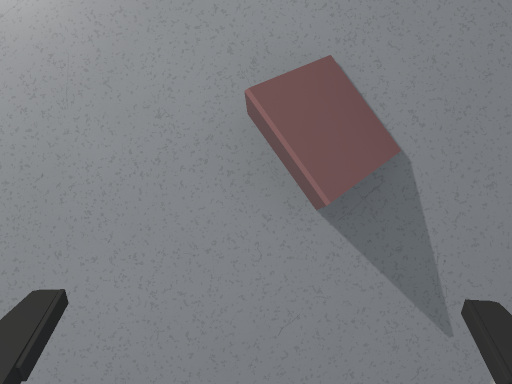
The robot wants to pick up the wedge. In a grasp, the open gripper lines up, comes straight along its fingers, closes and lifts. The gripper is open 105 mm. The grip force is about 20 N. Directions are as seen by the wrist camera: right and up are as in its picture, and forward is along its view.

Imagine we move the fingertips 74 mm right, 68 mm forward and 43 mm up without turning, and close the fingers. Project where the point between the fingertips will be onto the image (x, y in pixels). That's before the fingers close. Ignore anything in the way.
(439, 157)

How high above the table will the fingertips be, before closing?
23 mm

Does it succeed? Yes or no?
No

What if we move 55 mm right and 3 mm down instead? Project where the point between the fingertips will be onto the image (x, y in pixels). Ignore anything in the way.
(468, 311)

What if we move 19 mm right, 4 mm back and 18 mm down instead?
(336, 376)
